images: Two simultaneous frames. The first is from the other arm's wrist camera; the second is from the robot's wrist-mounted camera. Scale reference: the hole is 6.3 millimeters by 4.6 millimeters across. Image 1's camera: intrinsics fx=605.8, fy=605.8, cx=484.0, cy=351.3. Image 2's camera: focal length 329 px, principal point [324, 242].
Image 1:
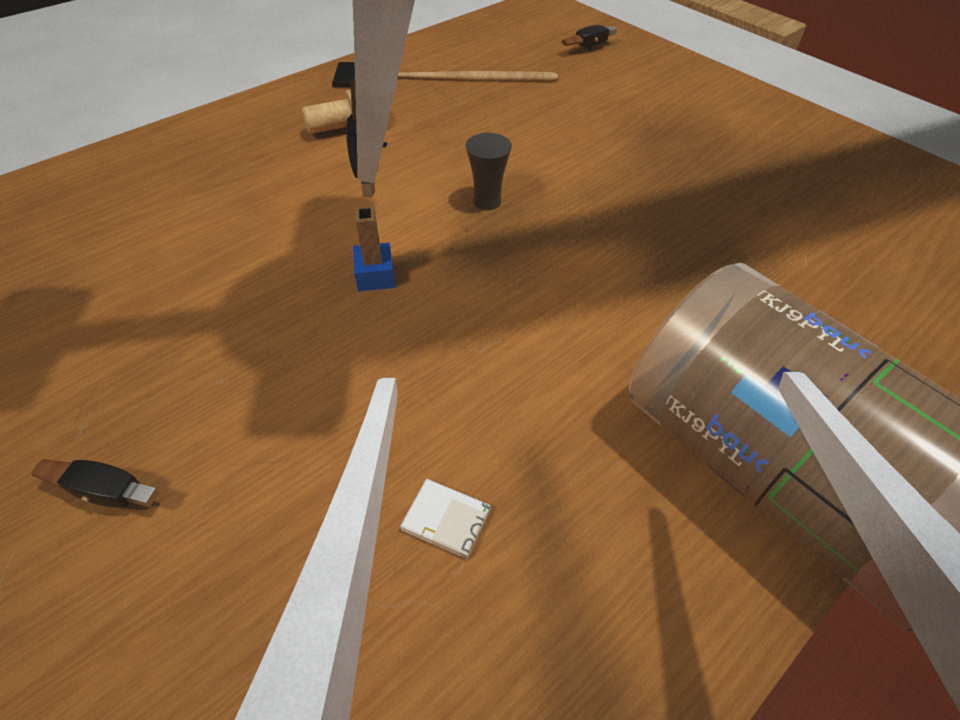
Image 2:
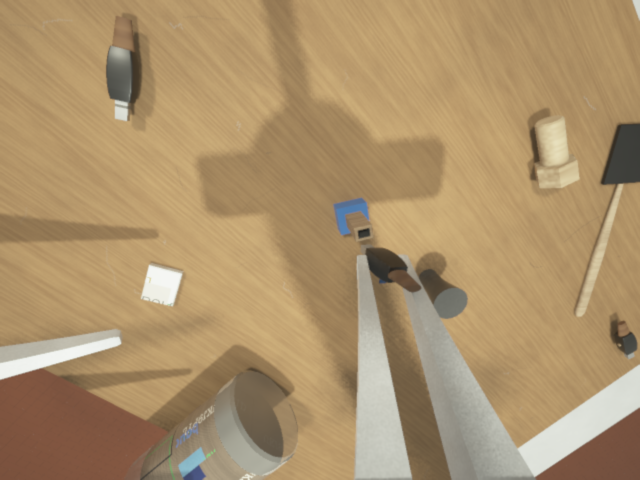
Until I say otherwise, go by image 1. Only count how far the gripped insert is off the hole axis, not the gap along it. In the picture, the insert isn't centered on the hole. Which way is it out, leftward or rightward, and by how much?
Rightward, 3 mm
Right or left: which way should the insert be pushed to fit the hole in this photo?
It should be pushed to the left.
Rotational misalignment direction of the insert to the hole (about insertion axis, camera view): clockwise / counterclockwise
clockwise
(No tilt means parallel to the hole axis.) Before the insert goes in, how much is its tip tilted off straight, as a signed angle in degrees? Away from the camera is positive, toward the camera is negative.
-11°
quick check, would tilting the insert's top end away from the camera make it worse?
yes
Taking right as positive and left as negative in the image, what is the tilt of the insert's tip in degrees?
-2°
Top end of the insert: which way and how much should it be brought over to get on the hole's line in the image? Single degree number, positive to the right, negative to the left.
-2°
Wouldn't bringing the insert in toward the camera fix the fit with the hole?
No
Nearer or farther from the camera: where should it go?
farther
